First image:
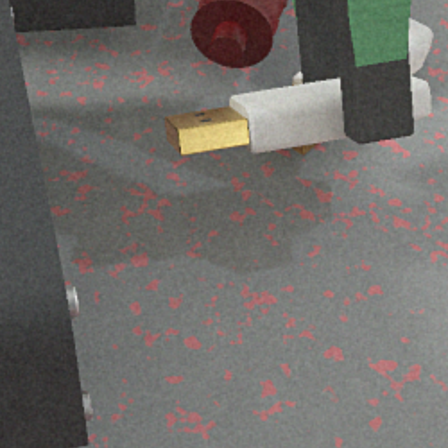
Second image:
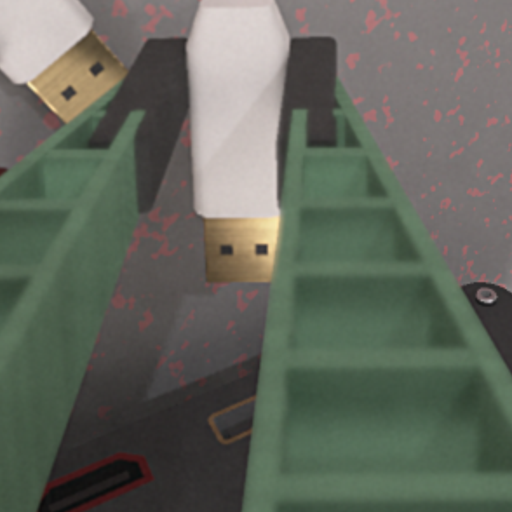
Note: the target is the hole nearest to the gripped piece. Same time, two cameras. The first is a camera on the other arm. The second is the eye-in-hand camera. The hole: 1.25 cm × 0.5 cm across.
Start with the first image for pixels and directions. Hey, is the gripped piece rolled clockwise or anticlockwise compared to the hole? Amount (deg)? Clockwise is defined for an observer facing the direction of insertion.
30 deg clockwise
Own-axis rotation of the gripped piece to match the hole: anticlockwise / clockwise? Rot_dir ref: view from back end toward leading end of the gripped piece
anticlockwise
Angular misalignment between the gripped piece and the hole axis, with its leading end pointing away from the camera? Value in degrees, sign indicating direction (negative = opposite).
0
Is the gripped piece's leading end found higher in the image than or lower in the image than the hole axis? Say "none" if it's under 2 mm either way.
none
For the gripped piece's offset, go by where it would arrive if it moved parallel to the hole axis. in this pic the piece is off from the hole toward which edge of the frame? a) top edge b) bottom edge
b
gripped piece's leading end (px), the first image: [171, 135]
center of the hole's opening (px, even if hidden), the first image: [33, 150]
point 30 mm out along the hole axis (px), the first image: [208, 121]
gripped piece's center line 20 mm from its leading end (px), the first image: [285, 116]
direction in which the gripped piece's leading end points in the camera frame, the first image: [-0.98, 0.17, -0.11]
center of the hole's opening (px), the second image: [255, 413]
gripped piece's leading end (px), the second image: [246, 274]
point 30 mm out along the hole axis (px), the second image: [250, 242]
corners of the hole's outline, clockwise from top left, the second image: [211, 418], [283, 387], [297, 408], [224, 441]
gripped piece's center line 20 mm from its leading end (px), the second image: [242, 154]
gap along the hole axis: 24 mm
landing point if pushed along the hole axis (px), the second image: [250, 405]
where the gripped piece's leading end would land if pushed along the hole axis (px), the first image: [34, 159]
